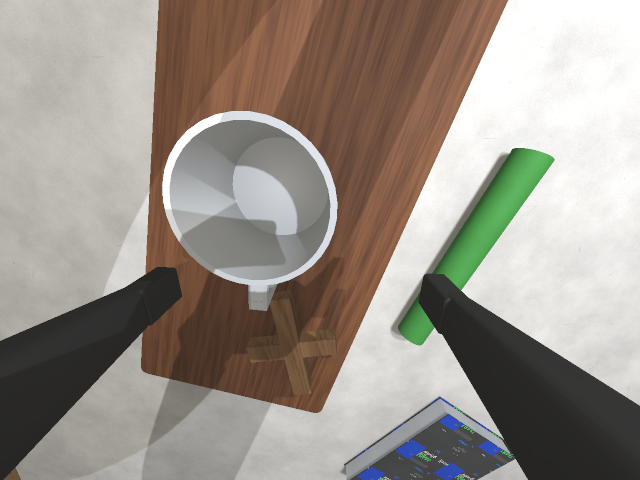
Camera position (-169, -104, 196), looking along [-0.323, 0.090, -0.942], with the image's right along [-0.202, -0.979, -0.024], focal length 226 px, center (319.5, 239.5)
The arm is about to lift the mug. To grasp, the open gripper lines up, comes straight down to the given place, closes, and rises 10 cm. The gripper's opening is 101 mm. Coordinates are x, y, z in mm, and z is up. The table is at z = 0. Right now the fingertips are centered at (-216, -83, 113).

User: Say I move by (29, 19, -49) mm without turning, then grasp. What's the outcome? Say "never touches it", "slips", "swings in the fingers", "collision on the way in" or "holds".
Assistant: holds

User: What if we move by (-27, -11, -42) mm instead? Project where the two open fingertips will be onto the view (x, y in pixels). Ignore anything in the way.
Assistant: (252, 283) and (413, 287)

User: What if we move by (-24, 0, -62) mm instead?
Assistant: (246, 267) and (387, 270)

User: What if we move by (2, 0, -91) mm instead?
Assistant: (248, 222) and (374, 224)

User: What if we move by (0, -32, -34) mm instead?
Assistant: (271, 241) and (455, 245)
